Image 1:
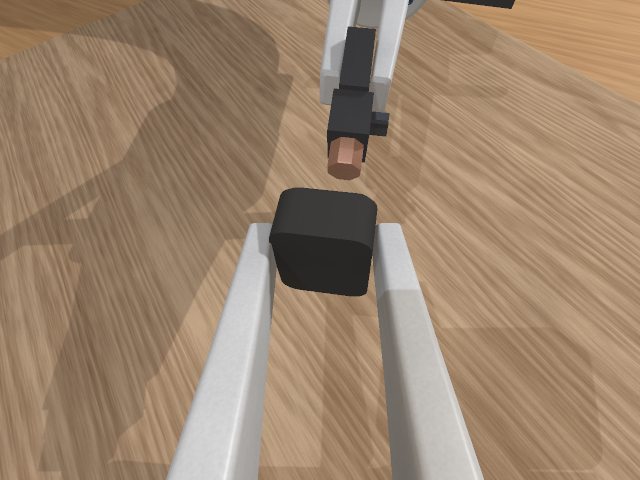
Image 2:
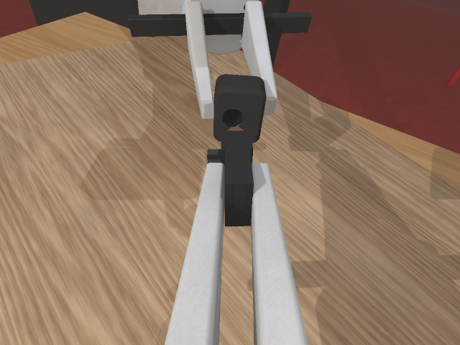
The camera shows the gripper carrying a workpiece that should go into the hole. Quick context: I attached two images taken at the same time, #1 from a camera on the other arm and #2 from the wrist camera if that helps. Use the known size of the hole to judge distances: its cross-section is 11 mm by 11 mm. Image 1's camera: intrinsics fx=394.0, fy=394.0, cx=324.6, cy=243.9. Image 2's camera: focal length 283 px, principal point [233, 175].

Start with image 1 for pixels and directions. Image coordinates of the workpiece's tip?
[343, 171]
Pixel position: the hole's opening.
[340, 222]
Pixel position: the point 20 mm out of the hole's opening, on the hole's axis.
[348, 172]
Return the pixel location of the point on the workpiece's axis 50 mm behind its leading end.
[359, 54]
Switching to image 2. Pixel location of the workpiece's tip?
[235, 136]
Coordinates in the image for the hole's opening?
[232, 118]
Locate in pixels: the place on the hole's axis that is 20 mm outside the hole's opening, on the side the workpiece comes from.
[232, 141]
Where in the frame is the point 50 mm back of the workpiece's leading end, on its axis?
[238, 203]
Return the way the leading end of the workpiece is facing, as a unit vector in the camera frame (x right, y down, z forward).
[-0.02, -0.60, 0.80]
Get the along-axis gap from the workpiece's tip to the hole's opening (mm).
18.4 mm
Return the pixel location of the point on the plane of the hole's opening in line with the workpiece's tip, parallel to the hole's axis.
[235, 115]
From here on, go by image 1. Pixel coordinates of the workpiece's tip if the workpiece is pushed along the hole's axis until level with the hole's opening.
[335, 218]
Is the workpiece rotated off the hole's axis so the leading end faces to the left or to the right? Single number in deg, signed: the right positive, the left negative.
2
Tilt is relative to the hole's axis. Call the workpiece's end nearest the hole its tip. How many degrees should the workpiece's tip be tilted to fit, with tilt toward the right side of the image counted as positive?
-2°
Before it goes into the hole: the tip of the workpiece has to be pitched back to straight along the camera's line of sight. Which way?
Toward the lens
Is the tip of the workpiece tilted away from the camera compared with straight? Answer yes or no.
yes
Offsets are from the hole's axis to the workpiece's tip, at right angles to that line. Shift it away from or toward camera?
Away
